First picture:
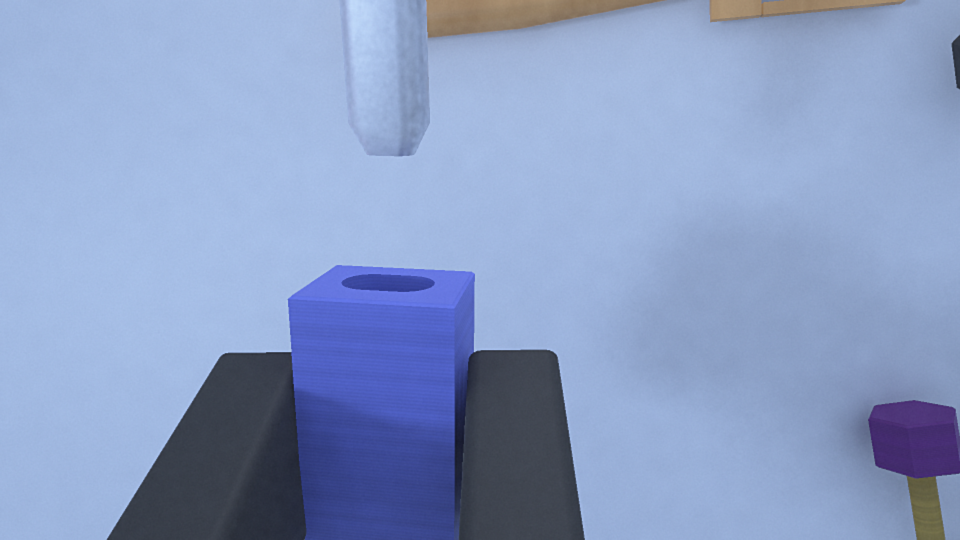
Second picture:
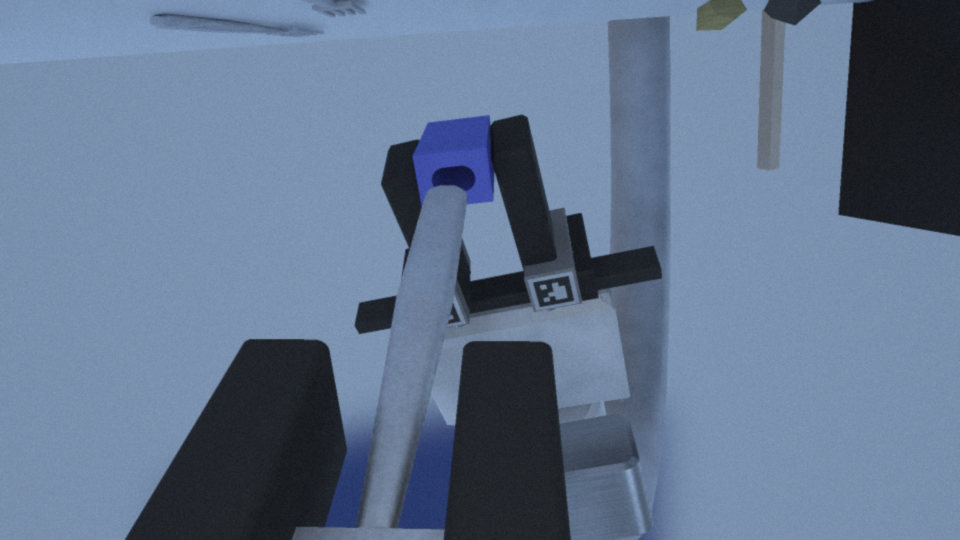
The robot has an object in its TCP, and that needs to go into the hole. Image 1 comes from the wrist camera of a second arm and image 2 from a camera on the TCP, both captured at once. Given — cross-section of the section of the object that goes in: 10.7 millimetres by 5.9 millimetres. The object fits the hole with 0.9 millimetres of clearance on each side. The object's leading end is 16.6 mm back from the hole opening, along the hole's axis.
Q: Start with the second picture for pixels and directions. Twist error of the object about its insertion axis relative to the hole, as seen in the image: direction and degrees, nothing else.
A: clockwise 6°
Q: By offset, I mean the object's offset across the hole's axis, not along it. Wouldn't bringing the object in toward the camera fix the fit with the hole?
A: No
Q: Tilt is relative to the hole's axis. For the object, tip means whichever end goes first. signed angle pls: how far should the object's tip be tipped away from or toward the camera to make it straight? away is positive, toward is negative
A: +3°
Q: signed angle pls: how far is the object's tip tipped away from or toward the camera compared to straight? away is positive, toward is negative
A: -3°
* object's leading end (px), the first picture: x=390, y=154
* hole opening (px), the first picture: x=388, y=282
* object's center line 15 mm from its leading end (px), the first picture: x=384, y=29
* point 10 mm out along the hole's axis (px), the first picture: x=386, y=207
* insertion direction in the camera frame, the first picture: [-0.01, 0.97, 0.26]
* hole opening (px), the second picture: x=453, y=179
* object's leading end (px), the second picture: x=447, y=191
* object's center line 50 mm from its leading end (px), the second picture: x=425, y=297
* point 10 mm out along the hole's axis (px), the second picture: x=450, y=191
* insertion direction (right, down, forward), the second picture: [0.04, -0.45, 0.89]
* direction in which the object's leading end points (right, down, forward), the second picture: [0.04, -0.51, 0.86]
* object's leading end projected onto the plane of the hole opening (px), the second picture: x=452, y=171
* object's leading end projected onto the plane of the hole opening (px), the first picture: x=393, y=277
